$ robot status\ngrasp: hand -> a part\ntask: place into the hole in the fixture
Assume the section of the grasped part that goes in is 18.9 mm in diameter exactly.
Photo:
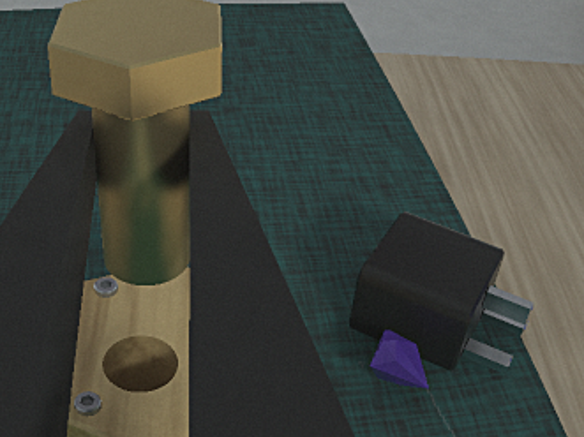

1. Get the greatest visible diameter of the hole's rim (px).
76

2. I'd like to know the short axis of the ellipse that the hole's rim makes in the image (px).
56

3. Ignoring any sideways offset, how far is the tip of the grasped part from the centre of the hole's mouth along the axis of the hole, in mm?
39 mm

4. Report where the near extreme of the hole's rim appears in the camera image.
[141, 392]

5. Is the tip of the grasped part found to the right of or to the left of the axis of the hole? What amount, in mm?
2 mm right

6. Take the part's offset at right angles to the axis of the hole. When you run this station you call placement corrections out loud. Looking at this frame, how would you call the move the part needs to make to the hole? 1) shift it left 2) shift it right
1

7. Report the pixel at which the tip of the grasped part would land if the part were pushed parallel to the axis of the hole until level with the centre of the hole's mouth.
[150, 371]

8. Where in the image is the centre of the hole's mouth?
[140, 363]

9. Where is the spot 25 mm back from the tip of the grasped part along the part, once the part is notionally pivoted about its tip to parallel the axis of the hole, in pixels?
[144, 163]

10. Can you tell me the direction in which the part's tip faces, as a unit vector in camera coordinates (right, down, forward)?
[0.00, 0.83, 0.55]

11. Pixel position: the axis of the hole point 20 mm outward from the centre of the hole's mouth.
[137, 308]

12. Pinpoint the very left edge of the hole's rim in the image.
[102, 364]

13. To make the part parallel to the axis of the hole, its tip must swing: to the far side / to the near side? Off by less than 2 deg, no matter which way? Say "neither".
neither

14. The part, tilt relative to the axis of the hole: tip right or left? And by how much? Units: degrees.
1 deg right

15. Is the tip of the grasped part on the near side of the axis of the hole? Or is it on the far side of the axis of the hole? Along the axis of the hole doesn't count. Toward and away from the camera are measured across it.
Near side

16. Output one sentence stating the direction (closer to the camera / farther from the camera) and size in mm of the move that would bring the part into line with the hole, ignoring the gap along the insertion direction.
Move it 3 mm farther from the camera.
